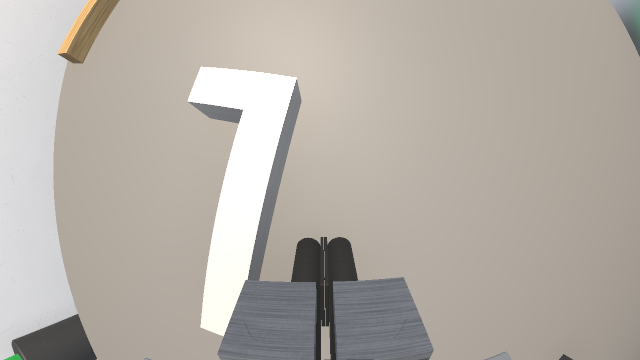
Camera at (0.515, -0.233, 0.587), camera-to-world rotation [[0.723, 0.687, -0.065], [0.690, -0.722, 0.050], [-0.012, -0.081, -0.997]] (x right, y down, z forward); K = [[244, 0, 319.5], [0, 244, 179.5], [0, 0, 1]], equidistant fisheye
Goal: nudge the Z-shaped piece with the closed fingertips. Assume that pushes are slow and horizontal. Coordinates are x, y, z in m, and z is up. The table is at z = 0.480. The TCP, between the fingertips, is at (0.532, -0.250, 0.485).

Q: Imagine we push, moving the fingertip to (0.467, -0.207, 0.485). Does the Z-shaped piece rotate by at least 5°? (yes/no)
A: yes
